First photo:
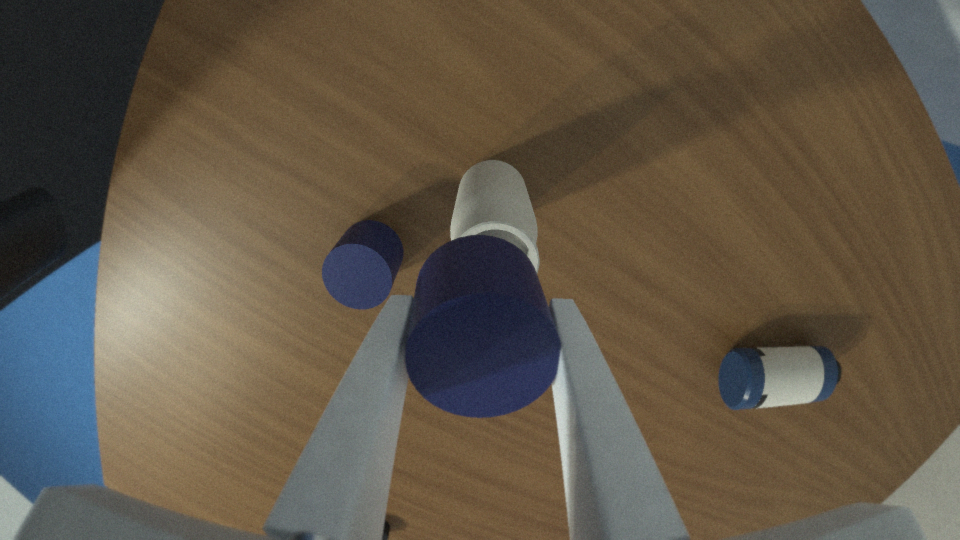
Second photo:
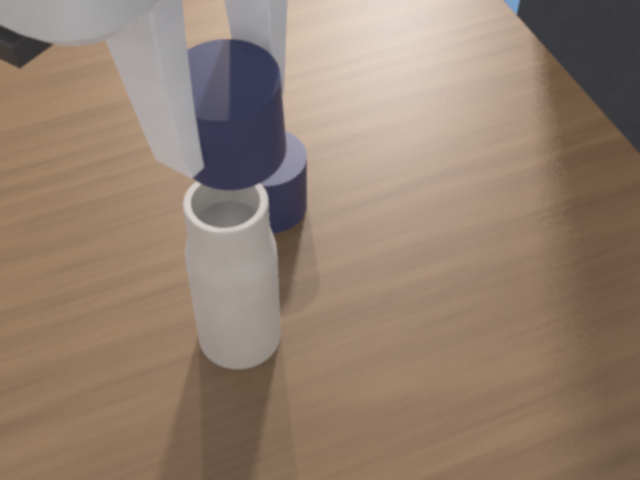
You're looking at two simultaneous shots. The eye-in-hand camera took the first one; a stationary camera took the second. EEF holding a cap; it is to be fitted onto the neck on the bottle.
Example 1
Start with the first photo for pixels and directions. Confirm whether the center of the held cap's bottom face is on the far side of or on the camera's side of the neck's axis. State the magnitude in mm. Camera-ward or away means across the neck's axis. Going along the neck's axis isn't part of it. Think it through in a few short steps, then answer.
The first photo: leading end at (477, 291), neck at (495, 263)
The second photo: leading end at (233, 149), neck at (225, 201)
Let g be the gap along the axis, d the offset away from the first photo's camera, and s the offset to the right in the first photo
s ≈ -4.9 mm
In the first photo it looks 7.2 mm out along the axis: 0.43 g + 0.9 d + 0.04 s = 7.2
In the second photo it looks 15.3 mm out along the axis: 0.67 g + 0.5 d - 0.56 s = 15.3
Solving: g = 19.6 mm, d = -1.1 mm
Final answer: 1.1 mm to the camera's side
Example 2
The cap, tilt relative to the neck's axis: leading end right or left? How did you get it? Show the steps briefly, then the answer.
Leading end at (477, 291)
20 mm back along its center line: (481, 335)
If it were straight, that would be at (475, 334)
The difference has a component of 5.6 px right
At about 4.49 px/mm, that's 5.6 / 4.49 = 1.2 mm
Its tail end leans asin(1.2 / 20) = 3° that way, so its leading end points left
Final answer: Left
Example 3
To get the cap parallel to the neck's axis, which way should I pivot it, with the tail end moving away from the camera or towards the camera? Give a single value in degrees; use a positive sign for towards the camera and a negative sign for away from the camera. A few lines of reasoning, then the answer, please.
If it were straight, the cap would be seen about 29° from end-on
It's seen about 29° from end-on
Its tail end leans 29 - 29 = 0°
Final answer: 0
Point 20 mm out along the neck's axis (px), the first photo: (496, 296)
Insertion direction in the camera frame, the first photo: [0.02, -0.44, 0.90]
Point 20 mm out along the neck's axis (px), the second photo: (220, 157)
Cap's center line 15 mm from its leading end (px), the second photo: (228, 115)
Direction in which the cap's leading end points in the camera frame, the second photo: [0.02, 0.59, 0.81]
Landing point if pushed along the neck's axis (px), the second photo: (237, 193)
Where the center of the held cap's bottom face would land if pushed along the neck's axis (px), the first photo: (478, 260)
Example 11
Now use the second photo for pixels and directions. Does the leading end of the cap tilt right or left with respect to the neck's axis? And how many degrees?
2 degrees right
